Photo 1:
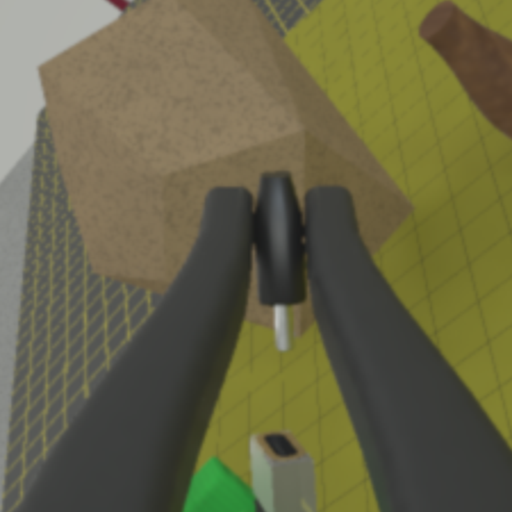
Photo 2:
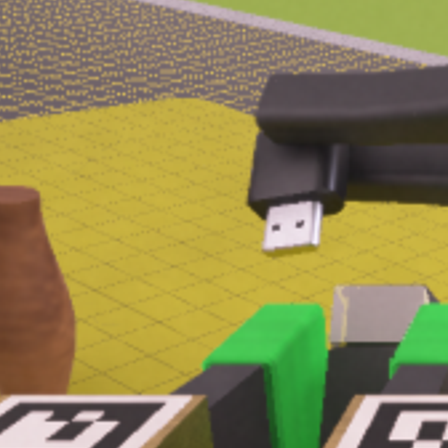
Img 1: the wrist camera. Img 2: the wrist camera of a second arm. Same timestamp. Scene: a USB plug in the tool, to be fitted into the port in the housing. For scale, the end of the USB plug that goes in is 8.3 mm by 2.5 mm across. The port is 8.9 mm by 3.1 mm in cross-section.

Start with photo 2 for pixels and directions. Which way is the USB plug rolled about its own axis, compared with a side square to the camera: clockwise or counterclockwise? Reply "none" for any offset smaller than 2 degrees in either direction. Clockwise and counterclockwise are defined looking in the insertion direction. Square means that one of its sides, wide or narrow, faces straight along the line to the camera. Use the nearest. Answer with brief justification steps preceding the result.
Across its tip, its midline runs from (263, 255) to (317, 247)
Square to the camera, that would run from (258, 247) to (320, 255)
So it's rolled about 33° clockwise
=> Clockwise
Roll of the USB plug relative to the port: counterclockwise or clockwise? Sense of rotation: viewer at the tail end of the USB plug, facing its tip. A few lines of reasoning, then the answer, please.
Across its tip, its midline runs from (263, 255) to (317, 247)
Matched to the port, that would run from (260, 251) to (320, 251)
So it's rolled about 15° clockwise
=> Clockwise
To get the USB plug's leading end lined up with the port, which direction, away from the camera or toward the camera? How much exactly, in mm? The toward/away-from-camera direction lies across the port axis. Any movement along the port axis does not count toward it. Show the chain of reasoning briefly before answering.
Photo 2: tip at (290, 251), port at (383, 293)
Photo 1: tip at (286, 343), port at (280, 445)
Let g be the gap along the axis, d the offset away from photo 2's camera, and s the offset to the right in photo 2
s ≈ -12.6 mm
In photo 2 it looks 4.6 mm out along the axis: 0.9 g - 0.44 d - 0.02 s = 4.6
In photo 1 it looks 1.7 mm across the axis (right is positive): 0.88 d + 0.48 s = 1.7
Solving: g = 9.1 mm, d = 8.8 mm
=> Toward, 8.8 mm
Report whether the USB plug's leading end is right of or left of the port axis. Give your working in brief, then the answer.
Tip at (290, 251), port at (383, 293)
Gap along the axis ≈ 9.2 mm
Pushed straight in, it lands at (282, 311)
Its miss has a component of 98.8 px left
Scale that way ≈ 7.87 px/mm
Offset = 98.8 / 7.87 = 12.6 mm
=> Left
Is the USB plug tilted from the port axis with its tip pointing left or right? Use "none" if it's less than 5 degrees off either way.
none
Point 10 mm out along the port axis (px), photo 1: (275, 370)
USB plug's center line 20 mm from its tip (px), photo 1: (277, 205)
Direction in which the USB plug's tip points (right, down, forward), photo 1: [0.06, 0.99, 0.08]
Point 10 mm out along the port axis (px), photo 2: (389, 226)
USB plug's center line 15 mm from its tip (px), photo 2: (301, 159)
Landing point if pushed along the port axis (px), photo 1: (289, 405)
